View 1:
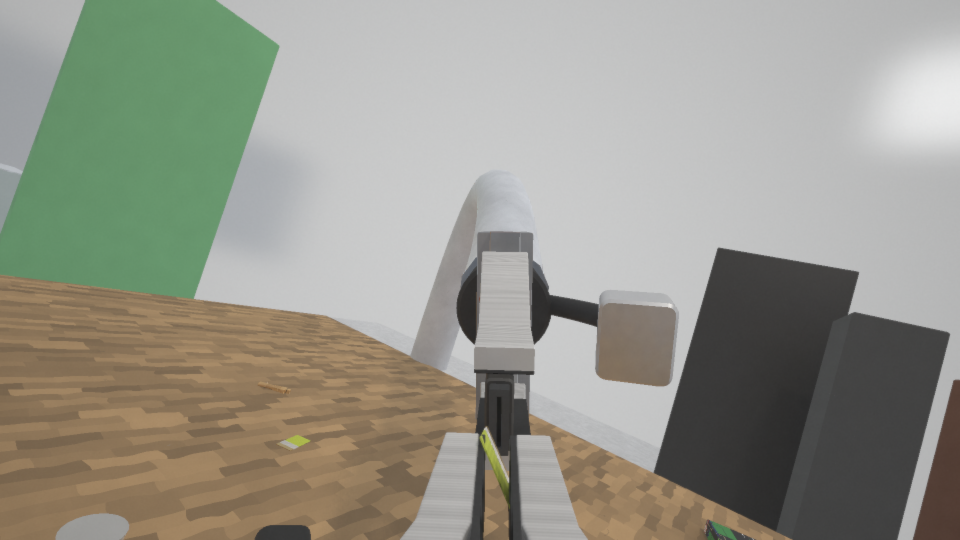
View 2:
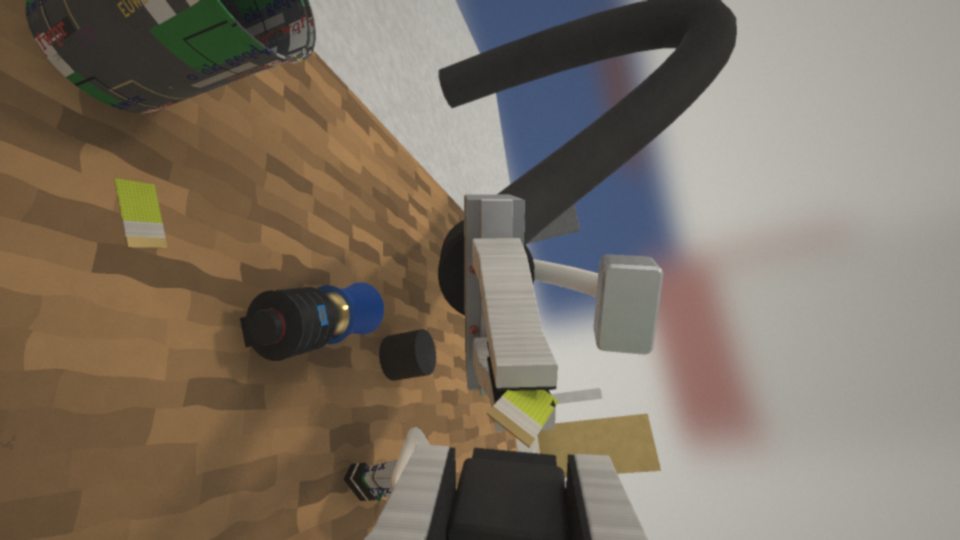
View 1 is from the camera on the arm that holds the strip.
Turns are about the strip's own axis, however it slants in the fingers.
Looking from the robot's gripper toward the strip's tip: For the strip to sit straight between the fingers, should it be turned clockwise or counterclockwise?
Clockwise
